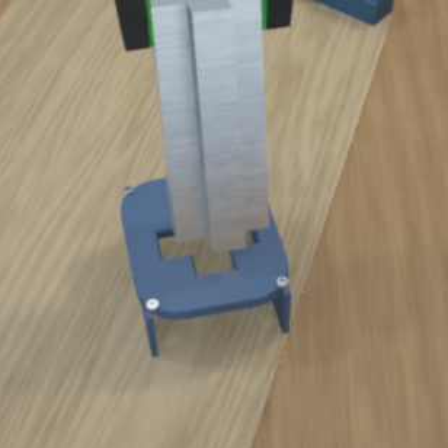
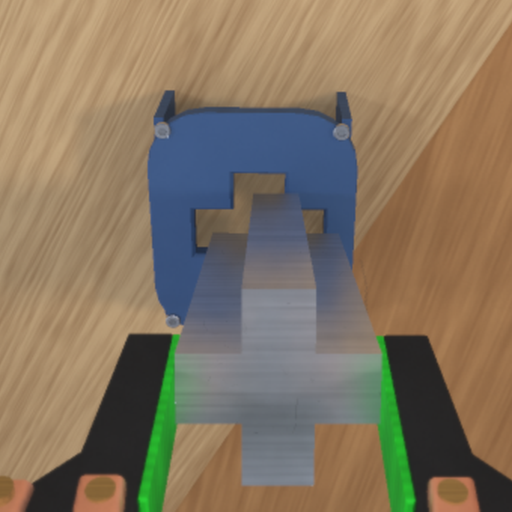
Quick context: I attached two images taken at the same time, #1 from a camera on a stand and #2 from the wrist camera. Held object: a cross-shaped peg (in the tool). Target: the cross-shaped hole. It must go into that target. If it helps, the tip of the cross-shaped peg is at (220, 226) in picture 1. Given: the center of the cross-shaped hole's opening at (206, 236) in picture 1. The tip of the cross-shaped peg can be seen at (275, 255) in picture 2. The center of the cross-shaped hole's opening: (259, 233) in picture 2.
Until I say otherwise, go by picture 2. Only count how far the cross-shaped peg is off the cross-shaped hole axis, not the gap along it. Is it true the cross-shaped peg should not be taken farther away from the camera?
Yes
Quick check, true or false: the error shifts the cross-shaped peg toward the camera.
False
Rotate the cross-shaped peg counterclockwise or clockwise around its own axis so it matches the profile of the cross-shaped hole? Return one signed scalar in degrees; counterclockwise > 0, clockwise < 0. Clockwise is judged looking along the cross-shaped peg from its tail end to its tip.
0
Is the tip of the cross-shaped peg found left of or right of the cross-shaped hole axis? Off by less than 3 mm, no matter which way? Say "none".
right
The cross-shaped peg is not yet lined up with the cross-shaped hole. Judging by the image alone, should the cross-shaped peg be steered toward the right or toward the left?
Toward the left
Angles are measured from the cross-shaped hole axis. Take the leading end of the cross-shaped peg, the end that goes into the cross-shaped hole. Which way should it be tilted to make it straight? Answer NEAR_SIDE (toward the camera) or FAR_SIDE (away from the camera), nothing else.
NEAR_SIDE
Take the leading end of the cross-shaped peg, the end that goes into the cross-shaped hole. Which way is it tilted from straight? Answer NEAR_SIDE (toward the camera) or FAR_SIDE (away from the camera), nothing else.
FAR_SIDE
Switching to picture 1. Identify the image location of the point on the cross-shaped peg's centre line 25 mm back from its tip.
(215, 172)
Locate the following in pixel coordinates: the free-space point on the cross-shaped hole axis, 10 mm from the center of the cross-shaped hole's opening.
(205, 219)
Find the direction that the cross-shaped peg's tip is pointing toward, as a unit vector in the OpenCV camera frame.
[0.08, 0.78, 0.61]
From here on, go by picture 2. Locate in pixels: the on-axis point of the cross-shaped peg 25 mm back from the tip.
(276, 279)
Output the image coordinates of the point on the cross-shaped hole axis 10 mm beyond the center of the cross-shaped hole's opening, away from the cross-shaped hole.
(258, 249)
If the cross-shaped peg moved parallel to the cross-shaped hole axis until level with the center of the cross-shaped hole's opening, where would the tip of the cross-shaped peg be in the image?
(275, 242)
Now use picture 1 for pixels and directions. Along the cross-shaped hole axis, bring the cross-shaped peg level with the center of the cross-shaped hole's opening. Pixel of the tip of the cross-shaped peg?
(220, 239)
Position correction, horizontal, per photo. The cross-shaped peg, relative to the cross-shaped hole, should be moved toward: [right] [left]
Left
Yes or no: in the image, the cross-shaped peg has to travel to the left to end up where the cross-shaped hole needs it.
Yes
